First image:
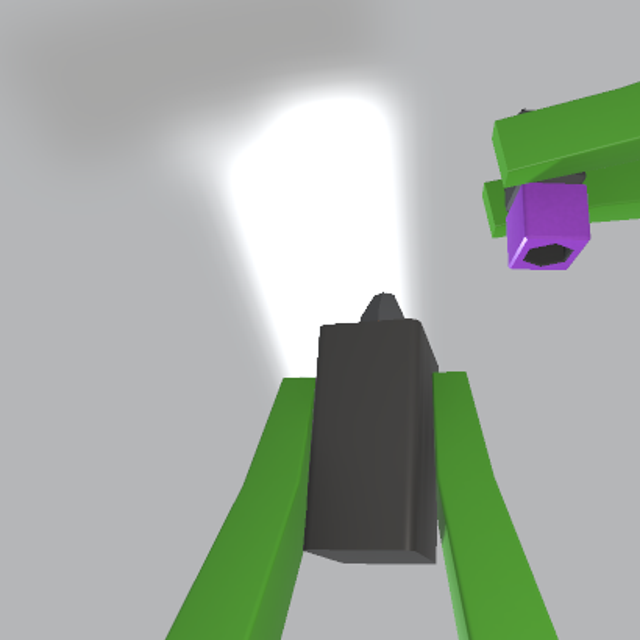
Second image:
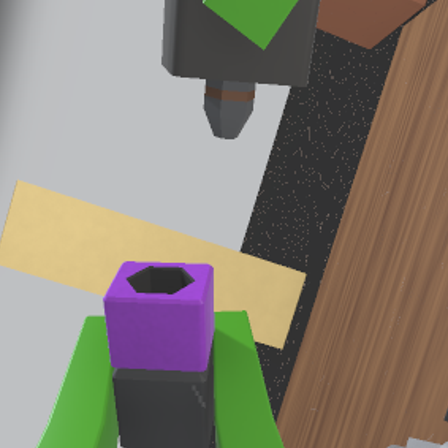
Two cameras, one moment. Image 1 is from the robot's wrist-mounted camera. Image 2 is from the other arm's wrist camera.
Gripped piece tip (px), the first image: [385, 297]
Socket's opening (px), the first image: [547, 255]
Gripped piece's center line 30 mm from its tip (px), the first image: [377, 493]
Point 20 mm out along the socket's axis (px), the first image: [555, 371]
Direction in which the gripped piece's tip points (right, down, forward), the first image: [0.03, -0.95, 0.30]
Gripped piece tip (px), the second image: [225, 136]
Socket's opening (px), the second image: [160, 279]
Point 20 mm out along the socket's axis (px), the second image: [149, 106]
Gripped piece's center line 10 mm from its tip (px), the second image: [232, 63]
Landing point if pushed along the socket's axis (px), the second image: [225, 204]
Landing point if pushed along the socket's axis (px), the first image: [384, 234]

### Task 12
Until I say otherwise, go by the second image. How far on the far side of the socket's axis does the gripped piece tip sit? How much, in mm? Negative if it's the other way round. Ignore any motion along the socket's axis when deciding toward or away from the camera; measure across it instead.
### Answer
26.5

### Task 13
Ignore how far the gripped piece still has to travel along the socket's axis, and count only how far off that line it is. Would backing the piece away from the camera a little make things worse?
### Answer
Yes

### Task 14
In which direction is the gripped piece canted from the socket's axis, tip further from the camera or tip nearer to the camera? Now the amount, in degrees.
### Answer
Nearer, 2°

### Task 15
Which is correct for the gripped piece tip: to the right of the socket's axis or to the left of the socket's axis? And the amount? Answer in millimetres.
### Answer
Right, 9.3 mm

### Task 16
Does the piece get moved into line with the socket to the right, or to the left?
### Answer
left

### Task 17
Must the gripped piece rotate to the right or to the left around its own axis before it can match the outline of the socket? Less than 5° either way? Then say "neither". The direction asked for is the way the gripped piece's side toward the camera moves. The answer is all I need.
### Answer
Left

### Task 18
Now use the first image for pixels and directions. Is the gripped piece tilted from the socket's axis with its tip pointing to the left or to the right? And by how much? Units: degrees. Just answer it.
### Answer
Right, 2°

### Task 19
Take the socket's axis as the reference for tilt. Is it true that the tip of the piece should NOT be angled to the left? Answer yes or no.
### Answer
no
